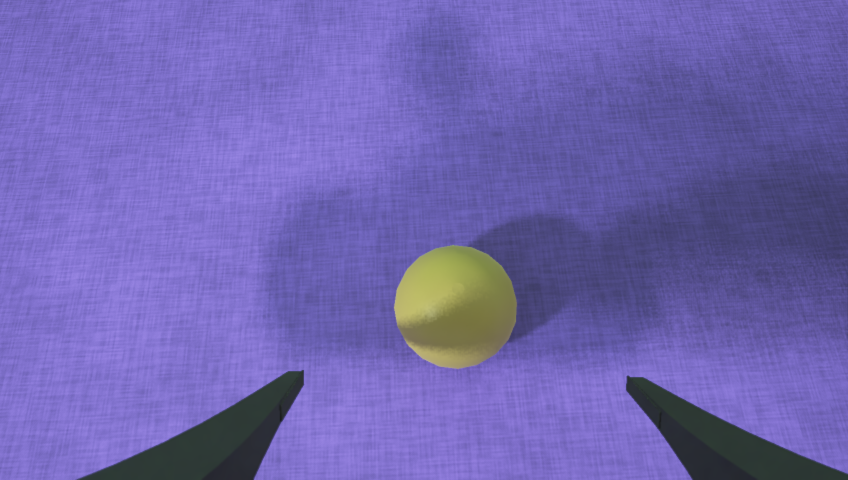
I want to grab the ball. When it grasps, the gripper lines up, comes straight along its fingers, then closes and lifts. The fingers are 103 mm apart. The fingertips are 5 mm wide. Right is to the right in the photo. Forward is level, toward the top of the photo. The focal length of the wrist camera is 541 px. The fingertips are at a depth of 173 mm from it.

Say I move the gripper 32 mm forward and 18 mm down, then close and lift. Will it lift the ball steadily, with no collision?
Yes

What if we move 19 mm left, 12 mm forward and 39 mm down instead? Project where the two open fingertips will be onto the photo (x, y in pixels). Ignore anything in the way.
(280, 360) and (540, 364)

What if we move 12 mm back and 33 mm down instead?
(320, 423) and (600, 428)

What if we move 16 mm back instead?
(299, 431) and (633, 437)

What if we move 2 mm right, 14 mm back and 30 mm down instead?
(323, 426) and (609, 432)

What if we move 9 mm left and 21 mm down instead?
(291, 385) and (580, 390)
